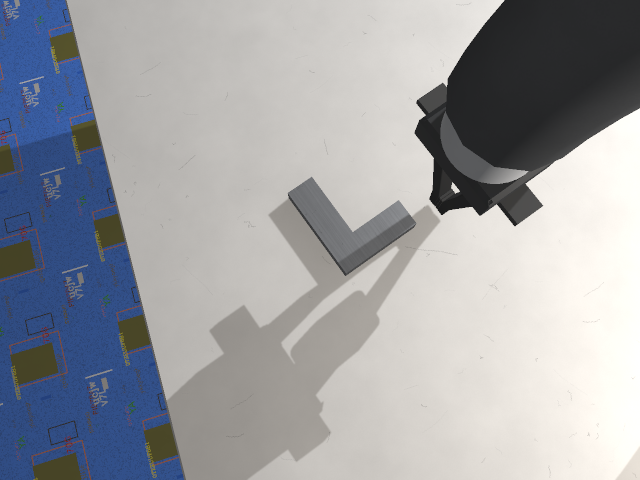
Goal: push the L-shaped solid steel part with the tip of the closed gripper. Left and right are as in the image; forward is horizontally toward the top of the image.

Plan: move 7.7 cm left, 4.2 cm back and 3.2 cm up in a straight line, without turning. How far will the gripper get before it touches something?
All the way
